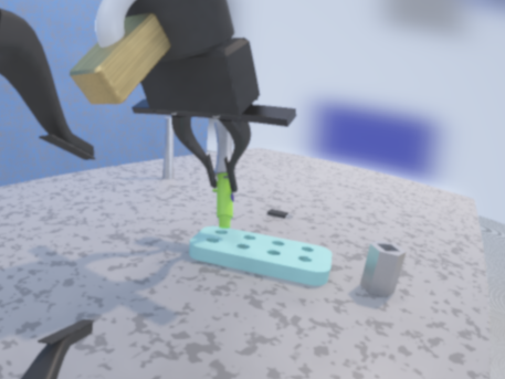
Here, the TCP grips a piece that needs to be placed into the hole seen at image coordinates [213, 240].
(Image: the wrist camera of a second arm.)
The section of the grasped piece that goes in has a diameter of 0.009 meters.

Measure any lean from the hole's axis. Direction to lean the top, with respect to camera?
Toward the camera.

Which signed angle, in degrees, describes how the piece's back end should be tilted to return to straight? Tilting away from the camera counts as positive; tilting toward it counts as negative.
-32.1°

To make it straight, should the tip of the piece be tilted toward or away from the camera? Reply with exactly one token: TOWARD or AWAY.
AWAY

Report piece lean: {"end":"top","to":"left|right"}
{"end":"top","to":"left"}

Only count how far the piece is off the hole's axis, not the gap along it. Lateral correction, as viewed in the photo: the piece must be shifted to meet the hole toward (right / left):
Left

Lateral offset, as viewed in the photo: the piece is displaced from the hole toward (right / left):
Right
